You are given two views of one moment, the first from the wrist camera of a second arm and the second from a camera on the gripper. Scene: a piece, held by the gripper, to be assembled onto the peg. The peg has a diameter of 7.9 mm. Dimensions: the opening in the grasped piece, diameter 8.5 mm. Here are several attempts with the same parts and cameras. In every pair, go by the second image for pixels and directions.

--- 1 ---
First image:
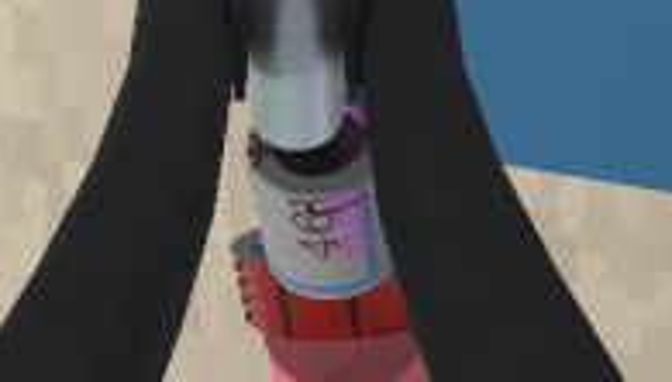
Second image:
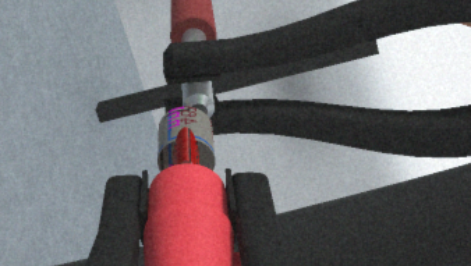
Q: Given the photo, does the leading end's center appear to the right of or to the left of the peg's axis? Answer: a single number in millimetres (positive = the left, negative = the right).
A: 3.4
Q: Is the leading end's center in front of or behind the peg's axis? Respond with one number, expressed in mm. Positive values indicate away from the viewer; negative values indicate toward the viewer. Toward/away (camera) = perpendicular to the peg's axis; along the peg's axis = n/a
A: 1.8
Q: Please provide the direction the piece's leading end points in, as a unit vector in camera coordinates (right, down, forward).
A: [0.01, -0.45, 0.89]

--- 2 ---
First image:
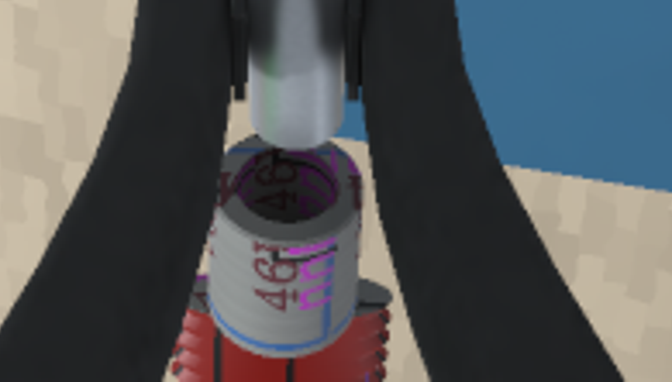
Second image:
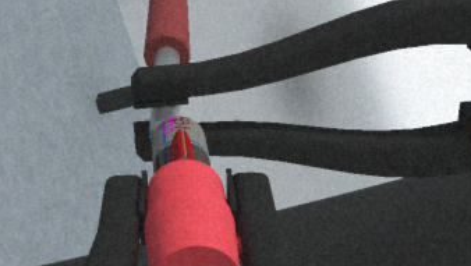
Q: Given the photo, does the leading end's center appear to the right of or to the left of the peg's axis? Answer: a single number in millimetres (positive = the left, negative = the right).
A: -3.3
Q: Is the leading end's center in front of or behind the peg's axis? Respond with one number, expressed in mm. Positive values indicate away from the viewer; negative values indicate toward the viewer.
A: -0.9
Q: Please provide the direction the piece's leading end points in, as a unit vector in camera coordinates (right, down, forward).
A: [-0.04, -0.31, 0.95]

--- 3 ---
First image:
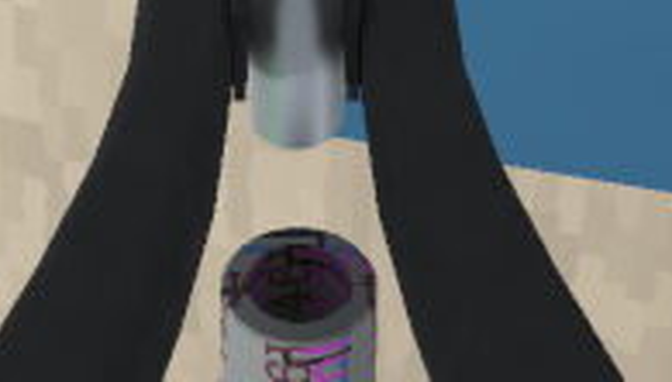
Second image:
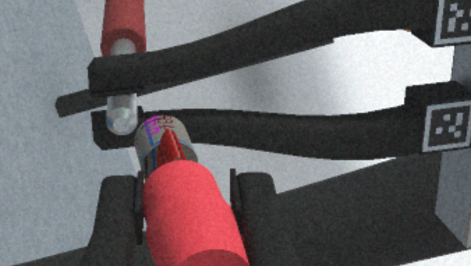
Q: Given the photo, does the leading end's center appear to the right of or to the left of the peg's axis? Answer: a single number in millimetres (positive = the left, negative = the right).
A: -9.4
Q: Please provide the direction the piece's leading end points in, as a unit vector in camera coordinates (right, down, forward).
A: [-0.17, -0.34, 0.93]
